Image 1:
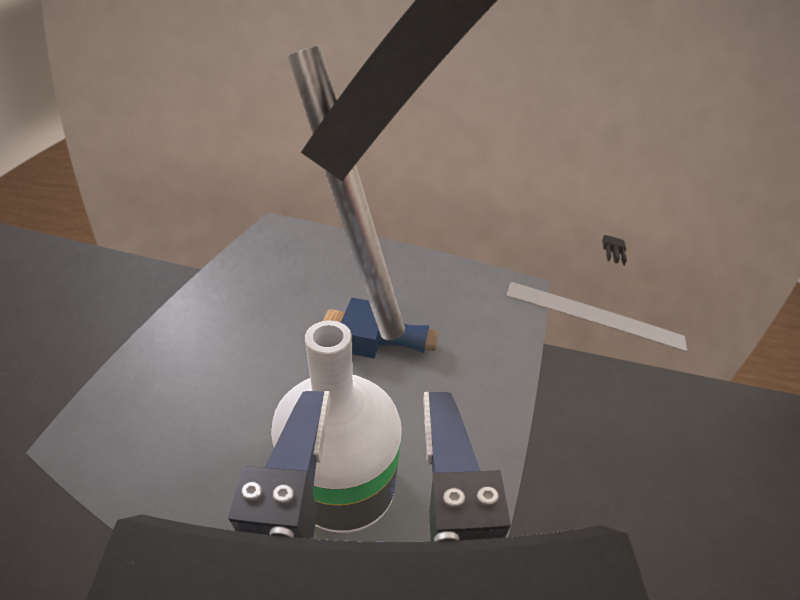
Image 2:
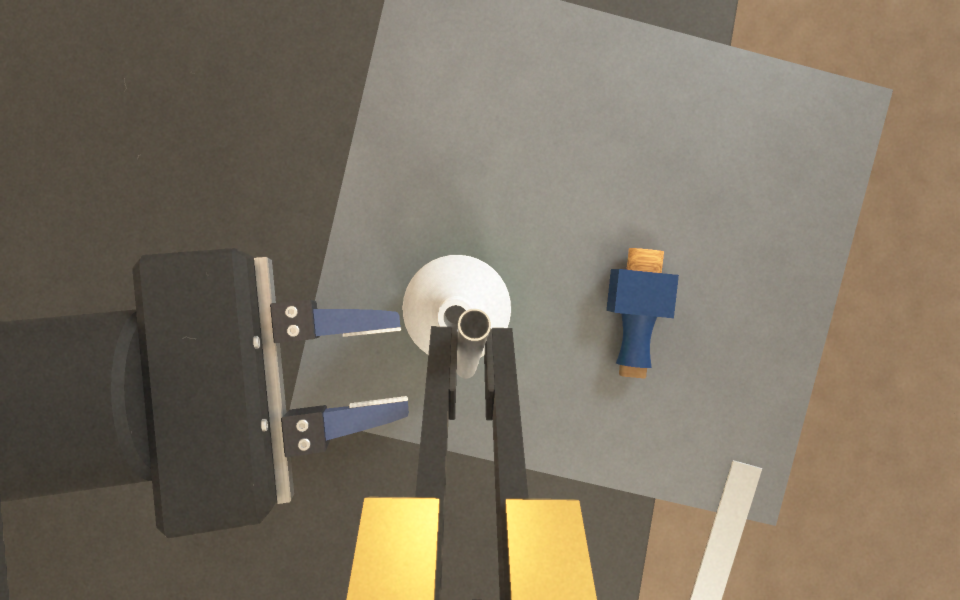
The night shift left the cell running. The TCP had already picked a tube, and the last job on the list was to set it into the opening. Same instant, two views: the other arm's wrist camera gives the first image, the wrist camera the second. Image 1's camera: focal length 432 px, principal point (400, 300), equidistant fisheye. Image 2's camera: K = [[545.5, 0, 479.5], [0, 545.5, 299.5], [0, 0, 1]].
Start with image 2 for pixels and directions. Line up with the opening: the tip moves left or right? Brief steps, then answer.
Tip at (465, 368), opening at (455, 317)
Gap along the axis ≈ 1.7 mm
Pushed straight in, it lands at (465, 367)
Its miss has a component of 10.1 px right
Scale that way ≈ 2.19 px/mm
Offset = 10.1 / 2.19 = 4.6 mm
=> left

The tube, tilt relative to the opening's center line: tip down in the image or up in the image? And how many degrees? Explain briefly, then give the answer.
Tip at (465, 368)
50 mm back along its center line: (469, 351)
If it were straight, that would be at (467, 392)
The difference has a component of 39.4 px up in the image
At about 2.73 px/mm, that's 39.4 / 2.73 = 14.4 mm
Its back end leans asin(14.4 / 50) = 17° that way, so its tip points down in the image
=> down, 17°

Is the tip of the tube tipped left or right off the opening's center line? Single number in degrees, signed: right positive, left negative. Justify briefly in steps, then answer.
Tip at (465, 368)
50 mm back along its center line: (469, 351)
If it were straight, that would be at (467, 392)
The difference has a component of 2.4 px right
At about 2.75 px/mm, that's 2.4 / 2.75 = 0.9 mm
Its back end leans asin(0.9 / 50) = 1° that way, so its tip points left
=> -1

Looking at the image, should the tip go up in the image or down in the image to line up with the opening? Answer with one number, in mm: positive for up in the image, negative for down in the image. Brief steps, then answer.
Tip at (465, 368), opening at (455, 317)
Gap along the axis ≈ 1.7 mm
Pushed straight in, it lands at (465, 367)
Its miss has a component of 50.3 px down in the image
Scale that way ≈ 2.18 px/mm
Offset = 50.3 / 2.18 = 23.1 mm
=> 23.1
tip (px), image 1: (392, 331)
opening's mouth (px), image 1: (328, 335)
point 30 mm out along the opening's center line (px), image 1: (323, 269)
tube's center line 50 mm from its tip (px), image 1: (353, 209)
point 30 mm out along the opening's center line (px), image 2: (454, 323)
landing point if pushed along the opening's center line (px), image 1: (392, 334)

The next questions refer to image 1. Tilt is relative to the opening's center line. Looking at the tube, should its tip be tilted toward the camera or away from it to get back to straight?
away

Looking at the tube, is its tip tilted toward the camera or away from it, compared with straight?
toward

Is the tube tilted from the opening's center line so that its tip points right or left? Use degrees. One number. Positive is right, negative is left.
16

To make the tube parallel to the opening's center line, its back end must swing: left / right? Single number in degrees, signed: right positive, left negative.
16
